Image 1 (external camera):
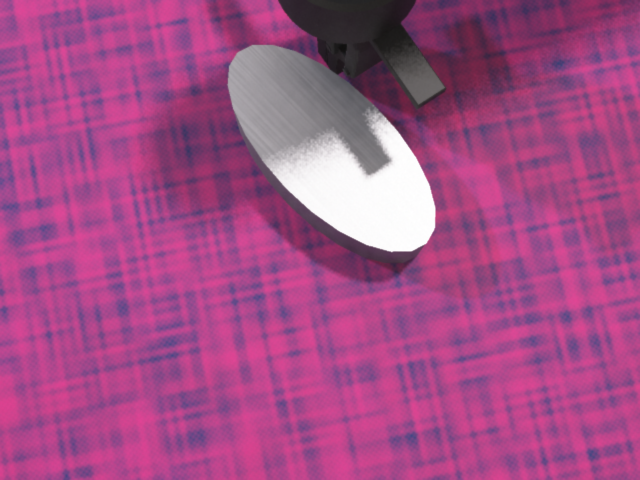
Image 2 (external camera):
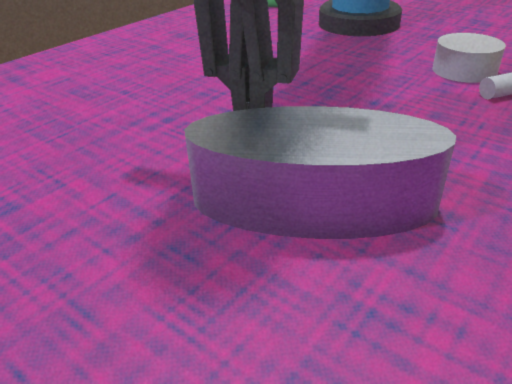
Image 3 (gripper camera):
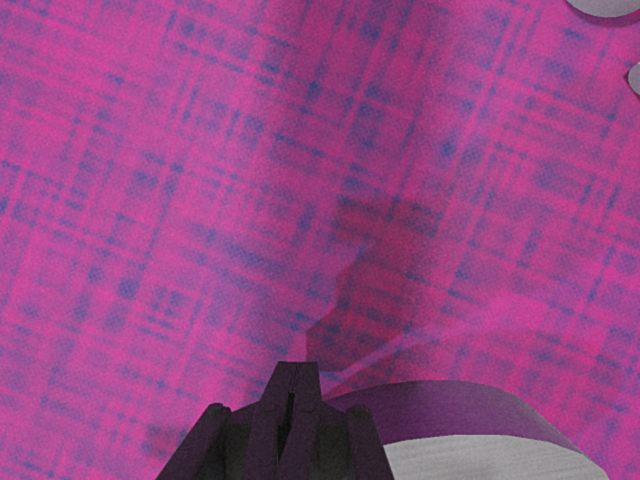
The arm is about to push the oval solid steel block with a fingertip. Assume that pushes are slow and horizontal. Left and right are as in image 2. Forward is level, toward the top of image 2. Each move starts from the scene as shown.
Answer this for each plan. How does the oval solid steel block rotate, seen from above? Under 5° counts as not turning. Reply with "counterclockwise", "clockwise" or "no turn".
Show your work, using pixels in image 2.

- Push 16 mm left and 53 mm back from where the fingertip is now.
Center of mass: (314, 169)
Path: (254, 136) to (223, 186)
Looking along the push, its line passes 44 mm right of the center of mass.
Pushing on the right turns it counterclockwise.
Answer: counterclockwise

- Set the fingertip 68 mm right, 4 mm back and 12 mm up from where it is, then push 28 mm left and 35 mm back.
Center of mass: (314, 169)
Path: (369, 119) to (328, 150)
Looking along the push, its line passes 1 mm left of the center of mass.
That leaves almost no lever to turn it.
Answer: no turn

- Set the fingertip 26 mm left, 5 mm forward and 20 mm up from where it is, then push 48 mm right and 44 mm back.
Center of mass: (314, 169)
Path: (209, 104) to (294, 138)
Looking along the push, its line passes 1 mm right of the center of mass.
The fingertip meets that side 35° from head-on, so it slides along it, and the force ends up right of the center of mass.
That turns it counterclockwise.
Answer: counterclockwise

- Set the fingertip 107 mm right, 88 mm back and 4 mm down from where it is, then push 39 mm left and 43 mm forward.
Center of mass: (314, 169)
Path: (484, 229) to (380, 179)
Looking along the push, its line passes 29 mm right of the center of mass.
Pushing on the right turns it counterclockwise.
Answer: counterclockwise

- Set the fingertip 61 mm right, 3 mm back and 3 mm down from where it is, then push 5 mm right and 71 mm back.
Center of mass: (314, 169)
Path: (353, 140) to (389, 211)
Looking along the push, its line passes 32 mm left of the center of mass.
Pushing on the left turns it clockwise.
Answer: clockwise

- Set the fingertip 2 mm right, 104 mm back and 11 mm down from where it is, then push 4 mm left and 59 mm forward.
Center of mass: (314, 169)
Path: (258, 269) to (249, 192)
Looking along the push, its line passes 34 mm left of the center of mass.
Pushing on the left turns it clockwise.
Answer: clockwise
